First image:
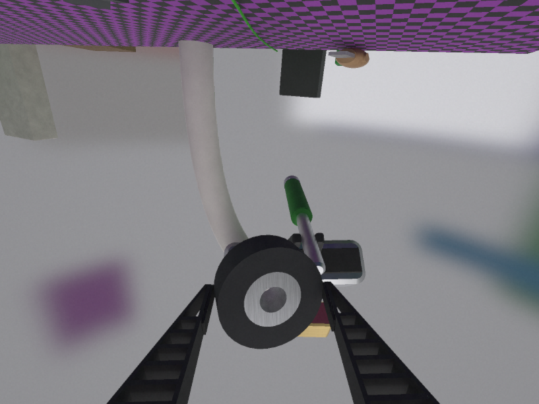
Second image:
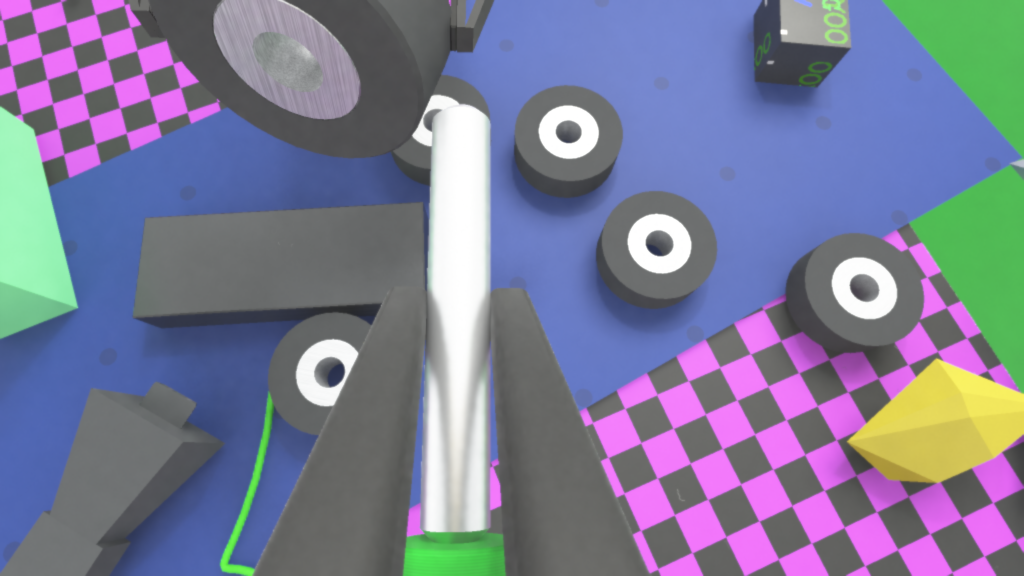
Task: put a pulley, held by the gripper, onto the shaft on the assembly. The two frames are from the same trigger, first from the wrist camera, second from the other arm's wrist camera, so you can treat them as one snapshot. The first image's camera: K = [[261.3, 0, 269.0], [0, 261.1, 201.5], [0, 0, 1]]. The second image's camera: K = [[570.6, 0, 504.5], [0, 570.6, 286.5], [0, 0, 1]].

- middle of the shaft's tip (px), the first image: (317, 270)
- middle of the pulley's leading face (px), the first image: (262, 280)
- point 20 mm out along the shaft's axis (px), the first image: (325, 298)
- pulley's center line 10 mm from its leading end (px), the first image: (268, 290)
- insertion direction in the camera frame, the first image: [-0.02, -0.40, 0.92]
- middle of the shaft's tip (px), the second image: (461, 115)
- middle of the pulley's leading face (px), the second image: (288, 63)
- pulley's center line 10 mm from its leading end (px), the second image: (312, 25)
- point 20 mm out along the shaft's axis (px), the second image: (463, 12)
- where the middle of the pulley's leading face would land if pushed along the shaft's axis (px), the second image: (281, 121)
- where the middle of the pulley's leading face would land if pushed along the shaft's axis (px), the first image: (262, 266)

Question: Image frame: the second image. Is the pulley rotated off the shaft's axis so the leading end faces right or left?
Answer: left

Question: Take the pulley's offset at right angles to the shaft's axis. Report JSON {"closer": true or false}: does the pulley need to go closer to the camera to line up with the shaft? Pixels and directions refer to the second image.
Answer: {"closer": true}

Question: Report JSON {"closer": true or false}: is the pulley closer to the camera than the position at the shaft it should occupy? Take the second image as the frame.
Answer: {"closer": false}

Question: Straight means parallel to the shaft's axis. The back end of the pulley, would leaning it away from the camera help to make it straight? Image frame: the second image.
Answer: No

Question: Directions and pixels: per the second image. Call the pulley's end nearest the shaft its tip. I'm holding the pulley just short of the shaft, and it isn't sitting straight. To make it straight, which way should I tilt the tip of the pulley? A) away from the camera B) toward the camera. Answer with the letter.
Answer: A
